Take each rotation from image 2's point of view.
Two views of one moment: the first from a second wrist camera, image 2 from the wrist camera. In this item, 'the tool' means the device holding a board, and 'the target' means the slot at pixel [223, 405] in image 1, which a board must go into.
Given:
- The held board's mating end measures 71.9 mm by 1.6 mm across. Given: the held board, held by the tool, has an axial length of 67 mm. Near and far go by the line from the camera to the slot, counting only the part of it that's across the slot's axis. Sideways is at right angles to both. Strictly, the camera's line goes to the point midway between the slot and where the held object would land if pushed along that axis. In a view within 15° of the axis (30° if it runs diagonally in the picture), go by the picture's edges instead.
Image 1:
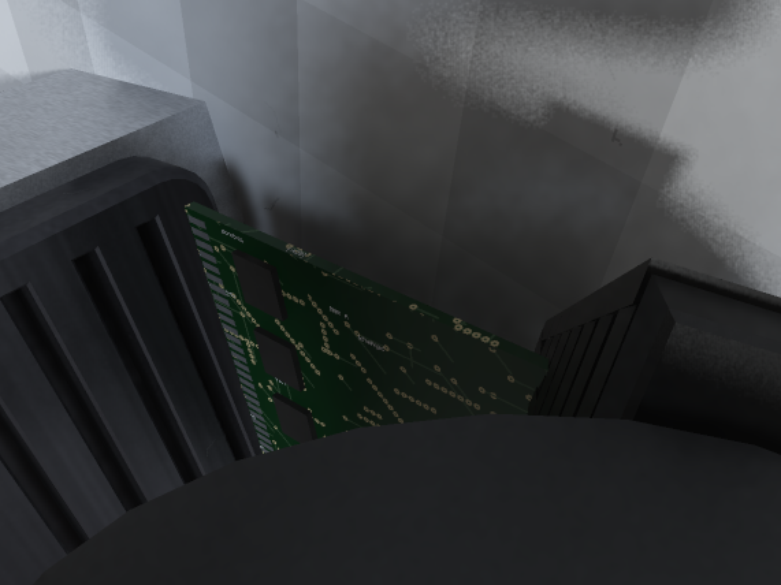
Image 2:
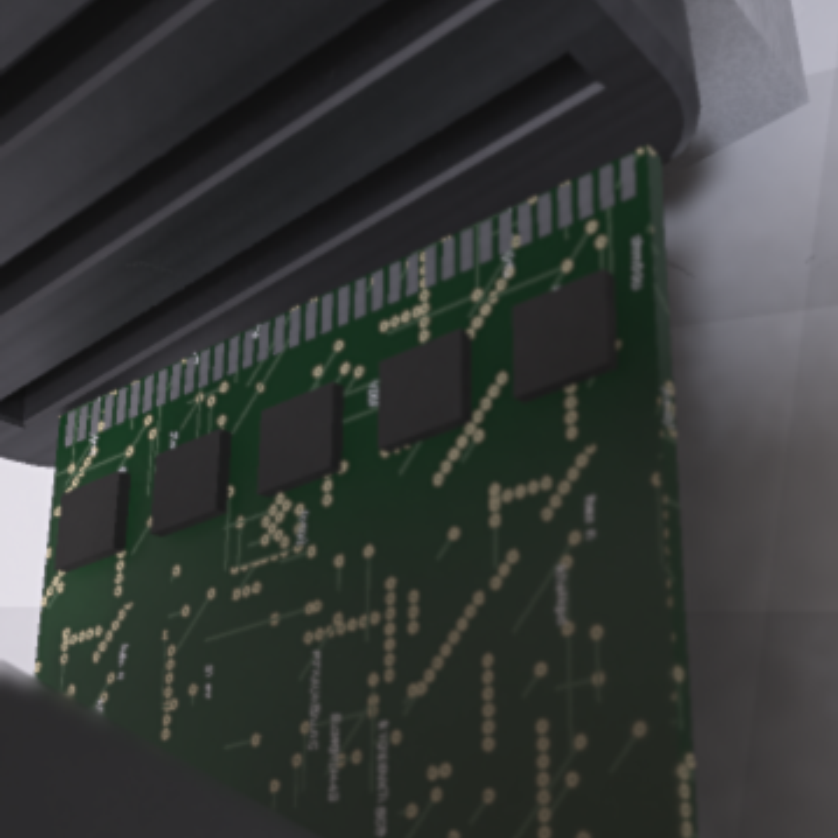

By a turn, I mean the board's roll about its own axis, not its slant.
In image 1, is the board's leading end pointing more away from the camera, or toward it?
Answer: away
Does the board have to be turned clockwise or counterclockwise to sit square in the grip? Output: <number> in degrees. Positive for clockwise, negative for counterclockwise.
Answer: 23.0
